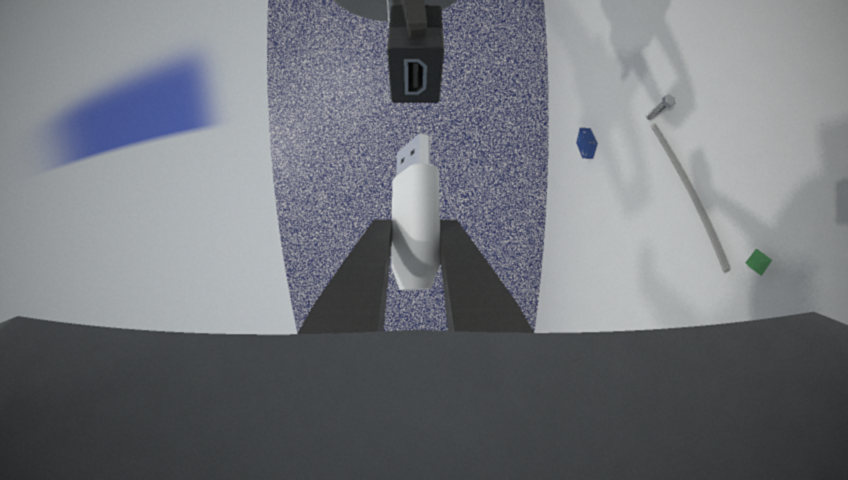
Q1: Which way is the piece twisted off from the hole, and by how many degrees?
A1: Clockwise, 27°
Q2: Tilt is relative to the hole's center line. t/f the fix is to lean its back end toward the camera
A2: true
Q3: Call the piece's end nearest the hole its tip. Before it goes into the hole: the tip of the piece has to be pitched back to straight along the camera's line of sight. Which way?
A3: Away from the lens
